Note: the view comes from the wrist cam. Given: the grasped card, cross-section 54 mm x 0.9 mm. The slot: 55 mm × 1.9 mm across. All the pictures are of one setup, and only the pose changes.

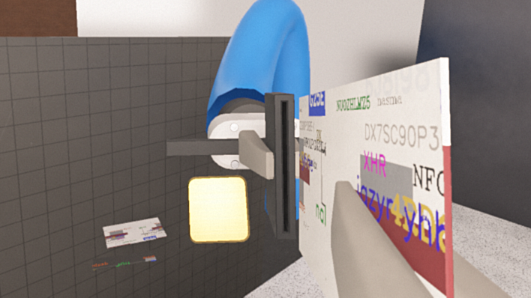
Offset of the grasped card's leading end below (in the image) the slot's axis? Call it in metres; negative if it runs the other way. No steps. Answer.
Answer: -0.0030
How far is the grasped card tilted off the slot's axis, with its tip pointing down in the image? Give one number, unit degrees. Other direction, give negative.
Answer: 5
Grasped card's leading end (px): (300, 172)
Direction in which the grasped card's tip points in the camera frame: [0.07, 0.06, 1.00]

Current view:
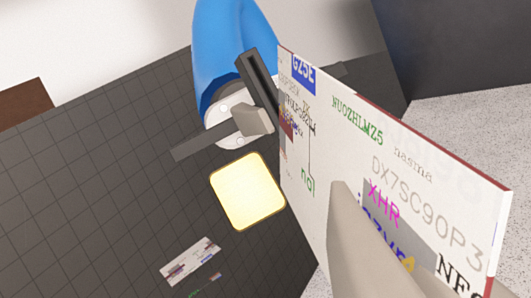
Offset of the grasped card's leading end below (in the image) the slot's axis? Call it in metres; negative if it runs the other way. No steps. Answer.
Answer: 0.0002
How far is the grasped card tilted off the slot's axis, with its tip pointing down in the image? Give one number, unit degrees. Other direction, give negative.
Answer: -18
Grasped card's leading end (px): (280, 119)
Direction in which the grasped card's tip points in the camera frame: [-0.07, -0.31, 0.95]

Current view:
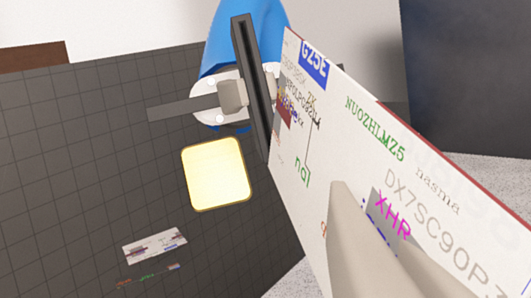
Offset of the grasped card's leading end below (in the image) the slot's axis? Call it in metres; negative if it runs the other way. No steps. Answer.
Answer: 0.0060
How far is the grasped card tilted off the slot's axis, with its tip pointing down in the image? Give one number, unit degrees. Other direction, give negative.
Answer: -26
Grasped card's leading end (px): (276, 102)
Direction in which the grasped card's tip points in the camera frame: [-0.09, -0.43, 0.90]

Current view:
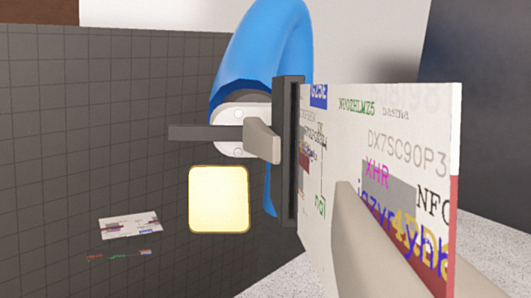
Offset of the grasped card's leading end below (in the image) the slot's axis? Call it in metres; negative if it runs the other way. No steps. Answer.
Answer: 0.0000
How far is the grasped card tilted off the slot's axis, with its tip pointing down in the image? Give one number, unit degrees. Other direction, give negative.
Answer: 0
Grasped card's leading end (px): (300, 159)
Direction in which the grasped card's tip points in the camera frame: [0.07, -0.03, 1.00]

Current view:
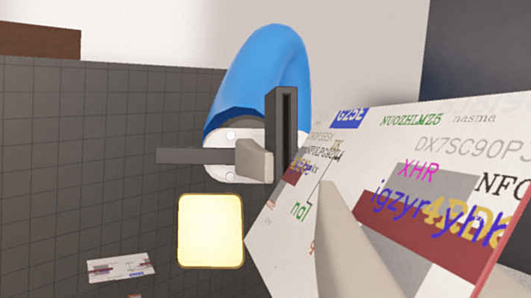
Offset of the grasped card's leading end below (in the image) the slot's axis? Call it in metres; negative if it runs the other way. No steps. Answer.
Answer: 0.0021
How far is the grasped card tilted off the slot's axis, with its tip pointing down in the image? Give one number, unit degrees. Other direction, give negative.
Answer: 0
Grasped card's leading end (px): (284, 175)
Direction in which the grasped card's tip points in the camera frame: [-0.05, 0.09, 1.00]

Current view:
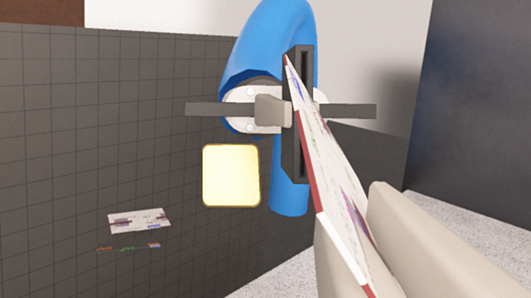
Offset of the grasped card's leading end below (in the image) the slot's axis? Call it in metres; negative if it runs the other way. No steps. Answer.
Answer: -0.0001
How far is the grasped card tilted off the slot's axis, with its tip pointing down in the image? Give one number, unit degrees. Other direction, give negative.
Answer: -18
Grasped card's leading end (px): (321, 119)
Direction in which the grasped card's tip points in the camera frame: [0.17, -0.32, 0.93]

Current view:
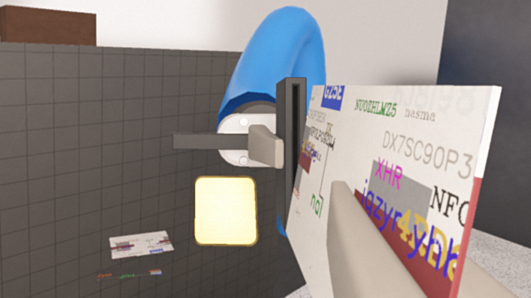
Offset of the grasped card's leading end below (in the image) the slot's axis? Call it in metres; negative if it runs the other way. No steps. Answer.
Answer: 0.0000
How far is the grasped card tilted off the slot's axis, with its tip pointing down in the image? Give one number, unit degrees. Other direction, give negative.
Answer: -4
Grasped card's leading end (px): (300, 159)
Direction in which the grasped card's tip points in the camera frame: [0.07, -0.03, 1.00]

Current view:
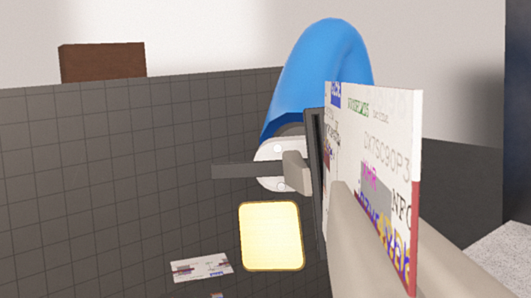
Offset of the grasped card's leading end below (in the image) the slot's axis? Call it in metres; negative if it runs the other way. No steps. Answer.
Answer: -0.0126
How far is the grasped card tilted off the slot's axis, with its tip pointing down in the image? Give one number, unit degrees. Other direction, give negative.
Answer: -6
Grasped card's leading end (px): (325, 156)
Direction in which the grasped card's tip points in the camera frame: [0.22, -0.05, 0.98]
